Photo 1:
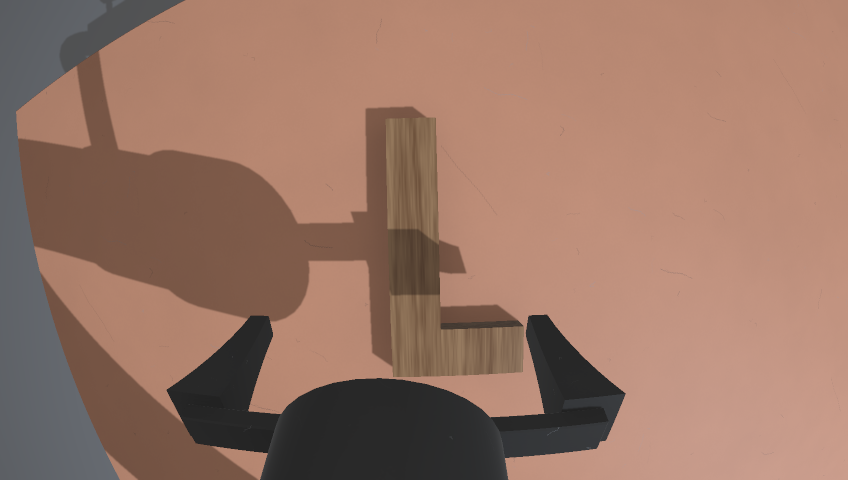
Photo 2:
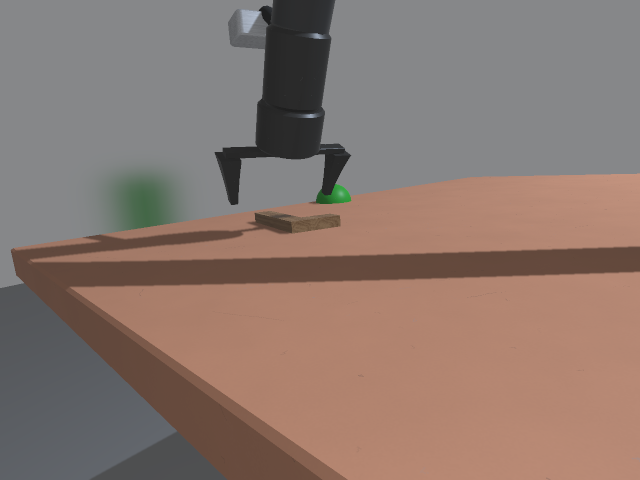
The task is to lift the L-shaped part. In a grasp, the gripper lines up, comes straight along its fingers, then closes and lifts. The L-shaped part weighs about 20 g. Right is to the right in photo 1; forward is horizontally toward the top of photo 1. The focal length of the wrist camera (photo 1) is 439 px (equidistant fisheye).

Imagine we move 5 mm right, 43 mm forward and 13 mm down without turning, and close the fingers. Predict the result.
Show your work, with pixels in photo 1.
Open fingertips: (291, 208) and (533, 206)
Their height above the table: 19 mm
Way in: clear.
Between the pads: nothing. They close 6 mm short of it.
Answer: The fingers miss it, and close on air.

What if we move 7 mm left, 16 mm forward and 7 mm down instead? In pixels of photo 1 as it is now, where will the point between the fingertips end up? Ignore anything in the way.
(379, 280)

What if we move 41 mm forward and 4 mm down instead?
(396, 212)
